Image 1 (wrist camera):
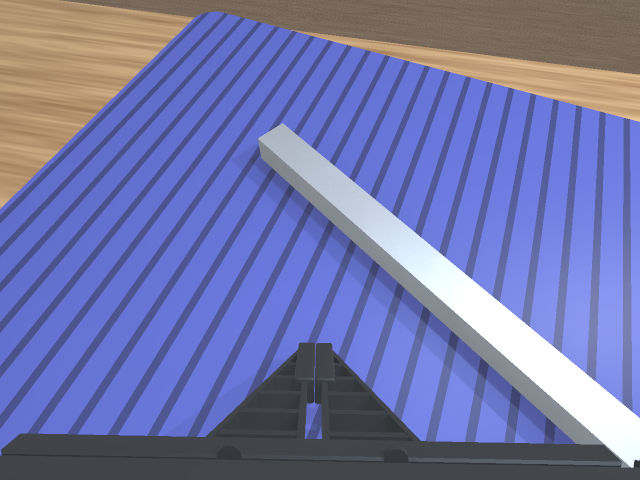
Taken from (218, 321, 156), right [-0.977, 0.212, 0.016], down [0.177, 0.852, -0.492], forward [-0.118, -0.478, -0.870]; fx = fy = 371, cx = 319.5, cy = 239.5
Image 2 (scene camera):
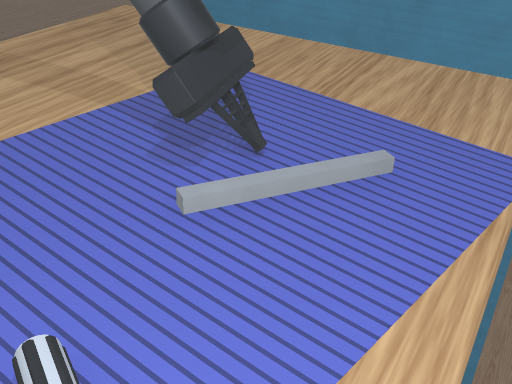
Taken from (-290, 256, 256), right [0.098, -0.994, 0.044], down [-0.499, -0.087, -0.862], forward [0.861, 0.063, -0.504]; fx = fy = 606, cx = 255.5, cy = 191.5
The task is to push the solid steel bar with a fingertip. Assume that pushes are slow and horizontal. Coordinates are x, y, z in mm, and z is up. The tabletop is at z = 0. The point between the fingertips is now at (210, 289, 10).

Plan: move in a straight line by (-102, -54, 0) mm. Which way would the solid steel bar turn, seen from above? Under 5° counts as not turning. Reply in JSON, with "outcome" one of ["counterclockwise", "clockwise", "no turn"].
{"outcome": "counterclockwise"}
